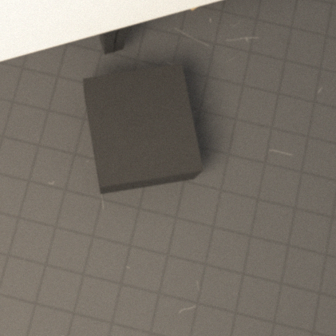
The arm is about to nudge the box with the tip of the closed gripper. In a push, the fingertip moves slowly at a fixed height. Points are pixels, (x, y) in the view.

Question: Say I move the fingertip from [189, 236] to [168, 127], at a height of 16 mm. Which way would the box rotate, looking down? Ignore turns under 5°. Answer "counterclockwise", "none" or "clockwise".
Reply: counterclockwise
